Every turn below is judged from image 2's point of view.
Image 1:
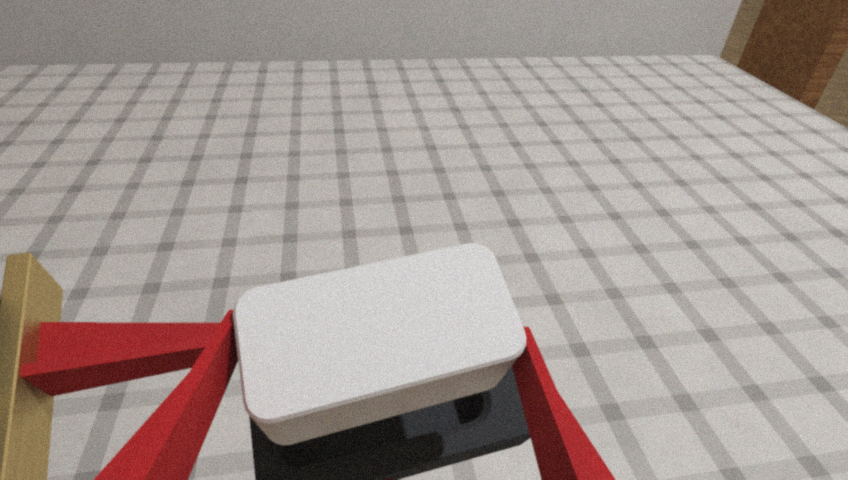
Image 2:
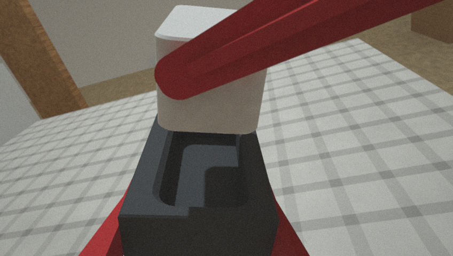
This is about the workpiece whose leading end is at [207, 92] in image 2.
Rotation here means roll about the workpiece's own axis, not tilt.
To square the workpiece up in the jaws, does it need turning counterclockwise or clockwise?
clockwise
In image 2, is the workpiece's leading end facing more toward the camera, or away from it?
away
